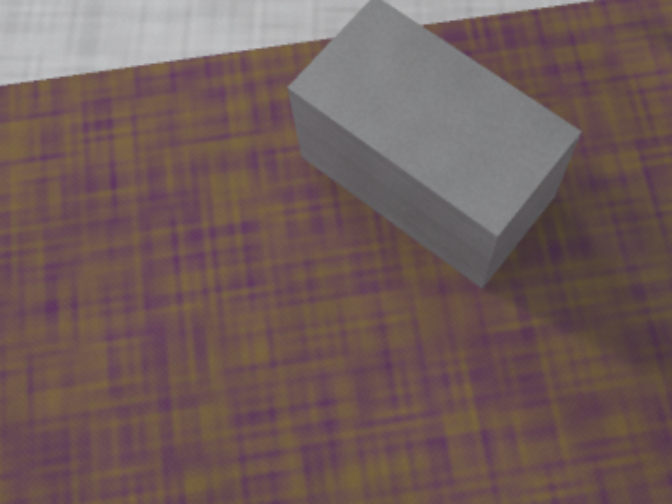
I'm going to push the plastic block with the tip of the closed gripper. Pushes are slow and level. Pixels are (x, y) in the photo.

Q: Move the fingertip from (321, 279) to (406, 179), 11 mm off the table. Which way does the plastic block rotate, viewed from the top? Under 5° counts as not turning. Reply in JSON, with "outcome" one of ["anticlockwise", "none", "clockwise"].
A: {"outcome": "none"}
